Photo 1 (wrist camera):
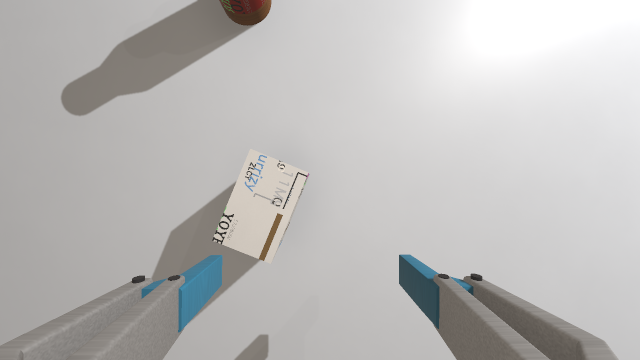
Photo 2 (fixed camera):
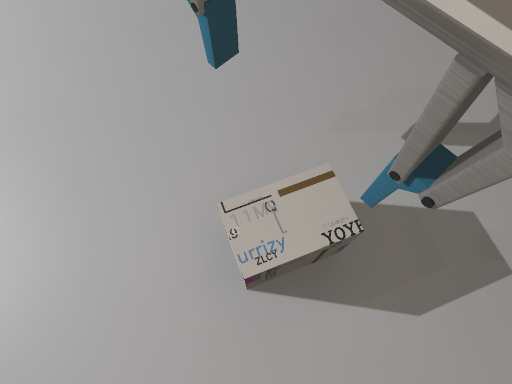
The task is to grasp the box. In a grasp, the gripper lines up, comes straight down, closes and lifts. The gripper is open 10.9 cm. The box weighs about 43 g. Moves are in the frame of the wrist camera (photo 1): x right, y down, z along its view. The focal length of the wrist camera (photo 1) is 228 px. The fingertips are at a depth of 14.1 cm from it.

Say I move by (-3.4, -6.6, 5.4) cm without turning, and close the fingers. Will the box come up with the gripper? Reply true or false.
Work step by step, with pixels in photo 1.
Open fingertips: (208, 166) and (337, 168)
Their height above the table: 2.0 cm
Way in: clear.
The fingers overlap it by 3.9 cm from their tips.
Width at the pads: 4.7 cm
Once gripped, the pads press on it about 10° from head-on.
Weight: about 43 g
Center of mass: (268, 202), 3.0 cm horizontally from the middle of where it's gripped
The pads can hold that.
Answer: true

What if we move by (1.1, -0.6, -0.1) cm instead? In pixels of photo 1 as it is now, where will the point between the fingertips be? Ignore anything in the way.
(329, 260)

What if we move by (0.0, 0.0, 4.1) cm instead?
(313, 249)
